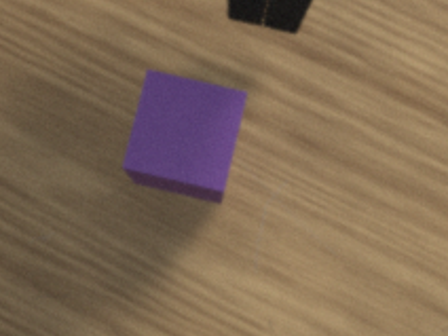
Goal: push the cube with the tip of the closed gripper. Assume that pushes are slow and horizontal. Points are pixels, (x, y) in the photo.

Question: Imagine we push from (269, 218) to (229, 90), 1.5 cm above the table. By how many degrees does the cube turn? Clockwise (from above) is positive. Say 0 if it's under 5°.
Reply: -22
